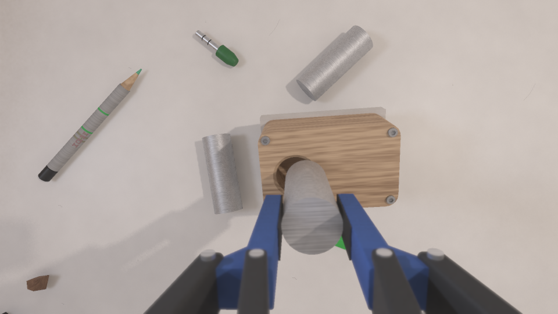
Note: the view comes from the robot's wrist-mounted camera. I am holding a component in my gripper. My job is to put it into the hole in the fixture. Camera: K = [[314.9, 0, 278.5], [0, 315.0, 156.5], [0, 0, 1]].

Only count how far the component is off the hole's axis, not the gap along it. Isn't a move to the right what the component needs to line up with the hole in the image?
No

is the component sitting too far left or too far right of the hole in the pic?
too far right

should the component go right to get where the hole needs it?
no

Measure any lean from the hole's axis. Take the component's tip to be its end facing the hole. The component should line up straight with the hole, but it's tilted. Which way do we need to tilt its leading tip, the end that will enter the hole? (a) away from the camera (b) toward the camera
b

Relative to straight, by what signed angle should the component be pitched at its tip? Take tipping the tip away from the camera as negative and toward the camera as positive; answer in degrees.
+5°

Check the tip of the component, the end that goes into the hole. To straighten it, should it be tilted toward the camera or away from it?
Toward the camera
